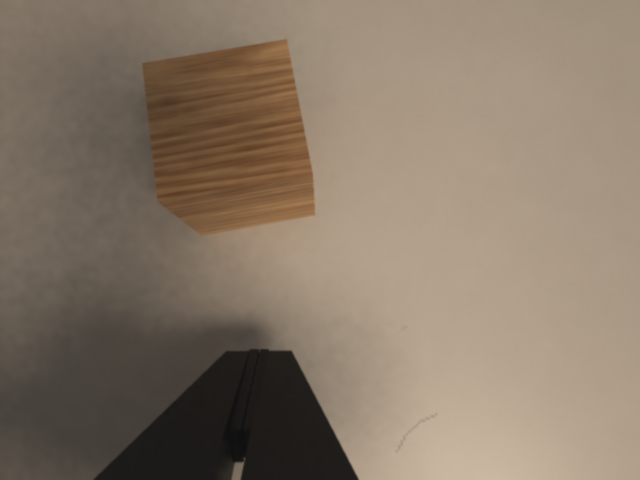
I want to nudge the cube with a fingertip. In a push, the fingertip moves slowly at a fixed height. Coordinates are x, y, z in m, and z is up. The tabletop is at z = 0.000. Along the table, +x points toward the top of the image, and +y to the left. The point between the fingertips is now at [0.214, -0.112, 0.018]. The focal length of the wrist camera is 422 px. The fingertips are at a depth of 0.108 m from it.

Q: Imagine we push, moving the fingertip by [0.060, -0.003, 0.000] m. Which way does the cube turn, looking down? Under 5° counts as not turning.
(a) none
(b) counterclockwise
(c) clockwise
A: b

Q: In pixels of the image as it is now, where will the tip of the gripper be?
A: [275, 141]

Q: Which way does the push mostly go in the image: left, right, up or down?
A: up

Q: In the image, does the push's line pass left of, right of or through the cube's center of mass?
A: Right of it

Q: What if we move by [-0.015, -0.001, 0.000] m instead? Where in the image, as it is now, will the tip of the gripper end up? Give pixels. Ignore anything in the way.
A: [261, 424]

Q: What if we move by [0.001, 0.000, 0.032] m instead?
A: [235, 368]

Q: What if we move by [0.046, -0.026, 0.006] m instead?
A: [362, 183]
